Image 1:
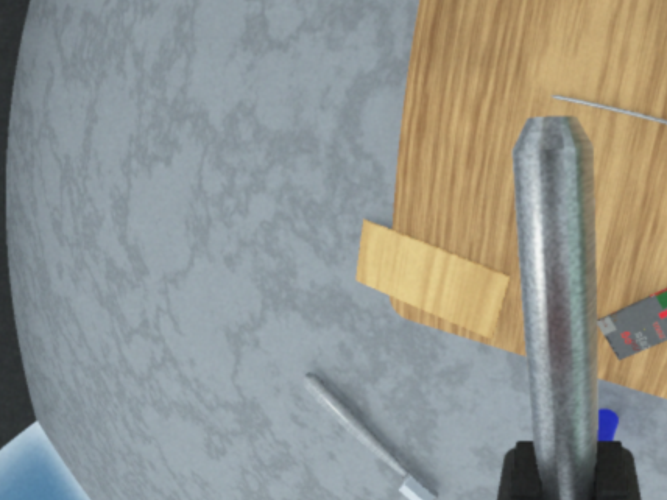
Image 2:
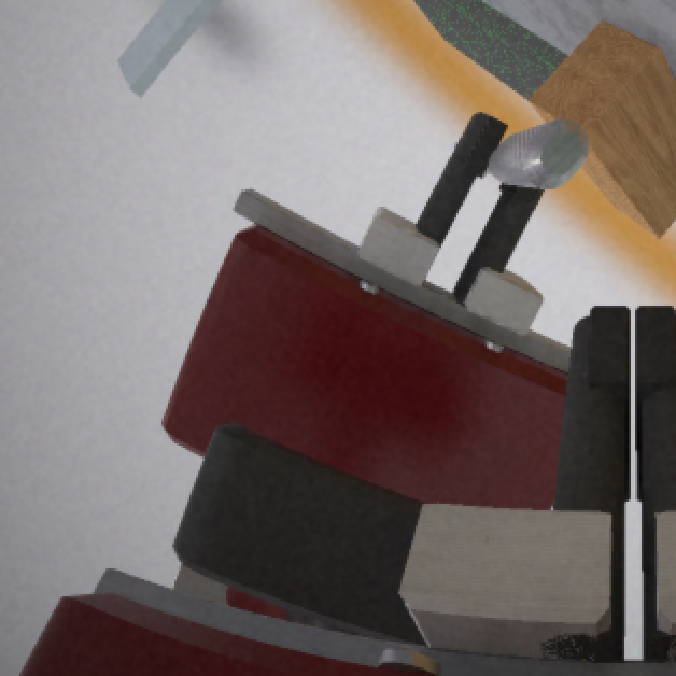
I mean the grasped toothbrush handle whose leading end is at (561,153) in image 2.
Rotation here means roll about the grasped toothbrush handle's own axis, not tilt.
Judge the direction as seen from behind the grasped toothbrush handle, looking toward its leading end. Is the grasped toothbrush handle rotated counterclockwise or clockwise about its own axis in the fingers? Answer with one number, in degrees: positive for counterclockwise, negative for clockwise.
13.9
